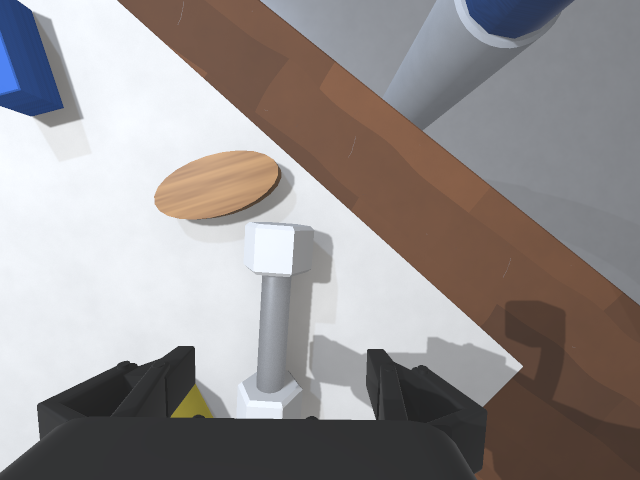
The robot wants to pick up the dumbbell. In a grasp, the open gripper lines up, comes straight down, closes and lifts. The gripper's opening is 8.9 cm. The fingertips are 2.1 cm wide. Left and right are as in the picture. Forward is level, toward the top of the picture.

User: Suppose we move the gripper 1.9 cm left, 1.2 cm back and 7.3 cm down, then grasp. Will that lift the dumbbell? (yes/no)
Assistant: no

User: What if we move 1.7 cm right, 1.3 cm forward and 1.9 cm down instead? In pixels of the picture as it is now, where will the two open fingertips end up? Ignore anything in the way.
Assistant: (238, 325) and (390, 327)

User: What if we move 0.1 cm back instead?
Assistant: (195, 366) and (366, 368)
